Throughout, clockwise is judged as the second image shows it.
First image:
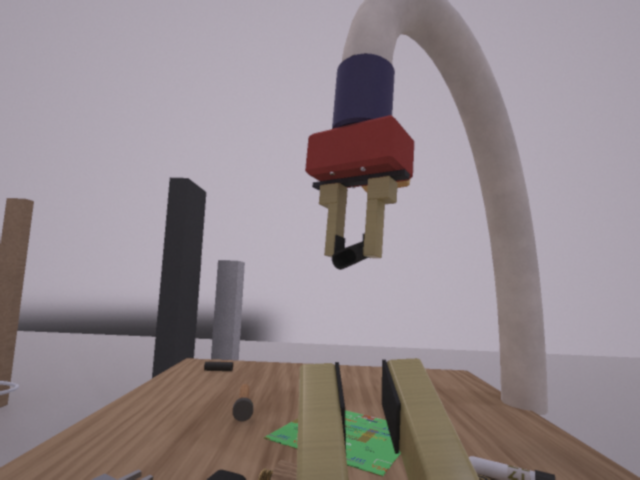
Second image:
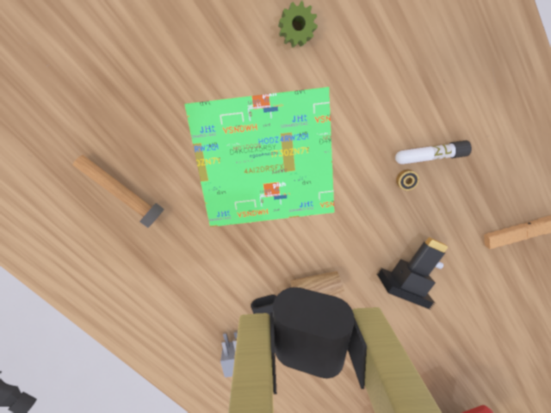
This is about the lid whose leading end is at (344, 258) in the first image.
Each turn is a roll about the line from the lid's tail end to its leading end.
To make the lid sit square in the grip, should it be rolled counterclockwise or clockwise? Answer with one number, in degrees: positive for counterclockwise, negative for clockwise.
+21
